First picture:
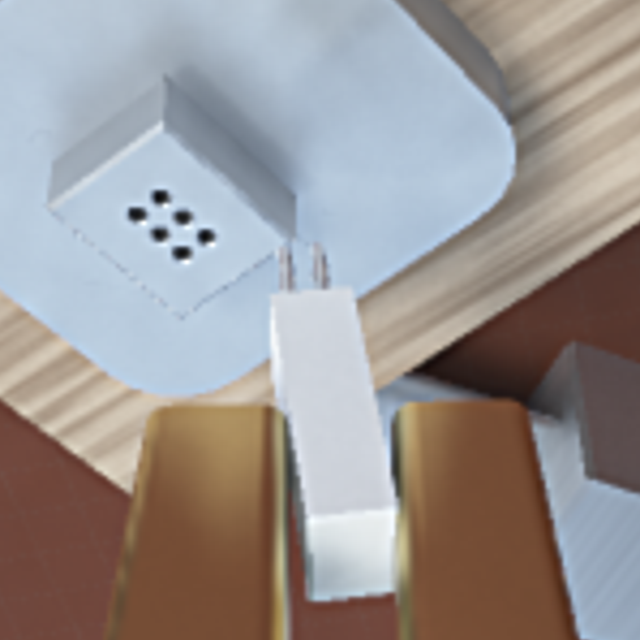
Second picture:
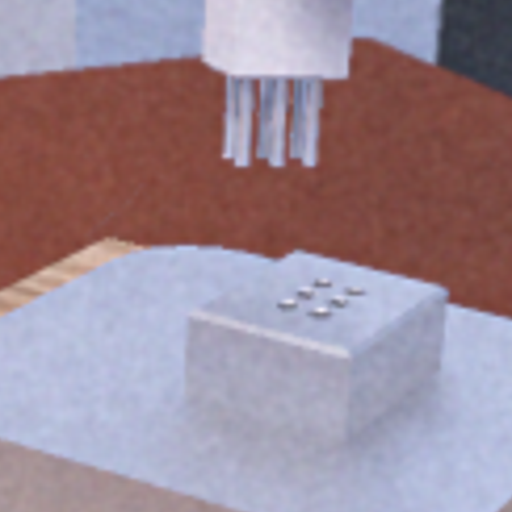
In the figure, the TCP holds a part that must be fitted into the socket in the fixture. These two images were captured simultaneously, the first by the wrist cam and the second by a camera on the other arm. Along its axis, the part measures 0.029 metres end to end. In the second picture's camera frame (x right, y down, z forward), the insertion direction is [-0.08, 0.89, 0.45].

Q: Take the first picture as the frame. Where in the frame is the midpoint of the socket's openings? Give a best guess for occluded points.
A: (172, 226)

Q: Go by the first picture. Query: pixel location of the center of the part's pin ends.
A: (301, 274)

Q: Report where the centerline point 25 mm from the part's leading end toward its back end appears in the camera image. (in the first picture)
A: (345, 515)

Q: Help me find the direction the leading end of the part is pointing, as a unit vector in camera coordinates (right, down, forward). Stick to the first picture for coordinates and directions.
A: [-0.22, -0.69, 0.69]

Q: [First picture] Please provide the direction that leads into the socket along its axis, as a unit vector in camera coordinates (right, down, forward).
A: [-0.11, -0.66, 0.74]

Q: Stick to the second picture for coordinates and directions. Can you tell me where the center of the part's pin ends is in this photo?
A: (269, 160)

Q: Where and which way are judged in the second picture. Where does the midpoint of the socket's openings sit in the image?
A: (321, 298)

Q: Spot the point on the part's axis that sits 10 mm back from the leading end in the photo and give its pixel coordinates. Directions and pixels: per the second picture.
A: (277, 20)

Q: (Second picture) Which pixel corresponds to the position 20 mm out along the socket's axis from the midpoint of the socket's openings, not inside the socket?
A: (341, 14)

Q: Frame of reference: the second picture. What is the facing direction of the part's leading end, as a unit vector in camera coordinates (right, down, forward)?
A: [-0.08, 0.94, 0.33]

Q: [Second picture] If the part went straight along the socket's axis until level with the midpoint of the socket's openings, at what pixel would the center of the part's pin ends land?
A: (264, 248)

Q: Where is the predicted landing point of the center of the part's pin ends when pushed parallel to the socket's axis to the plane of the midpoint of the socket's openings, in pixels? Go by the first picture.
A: (300, 221)

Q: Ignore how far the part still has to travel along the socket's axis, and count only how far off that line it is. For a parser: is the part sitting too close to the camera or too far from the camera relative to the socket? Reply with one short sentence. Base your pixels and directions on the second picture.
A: It is too far from the camera.

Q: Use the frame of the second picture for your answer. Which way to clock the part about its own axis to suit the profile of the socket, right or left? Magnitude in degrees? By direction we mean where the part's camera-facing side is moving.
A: Right, 40°

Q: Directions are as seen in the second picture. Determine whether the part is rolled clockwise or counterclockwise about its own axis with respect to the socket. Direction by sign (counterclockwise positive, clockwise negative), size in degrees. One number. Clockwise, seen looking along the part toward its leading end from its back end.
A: -40

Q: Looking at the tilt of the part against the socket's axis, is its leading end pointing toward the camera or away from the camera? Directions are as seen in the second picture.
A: Toward

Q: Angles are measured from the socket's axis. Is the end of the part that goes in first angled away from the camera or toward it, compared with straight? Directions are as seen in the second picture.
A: toward

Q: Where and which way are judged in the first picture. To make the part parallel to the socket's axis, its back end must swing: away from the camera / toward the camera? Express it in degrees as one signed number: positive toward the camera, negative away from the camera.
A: 2

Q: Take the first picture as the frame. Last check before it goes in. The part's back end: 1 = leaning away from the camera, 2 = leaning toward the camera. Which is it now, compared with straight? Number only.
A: 1
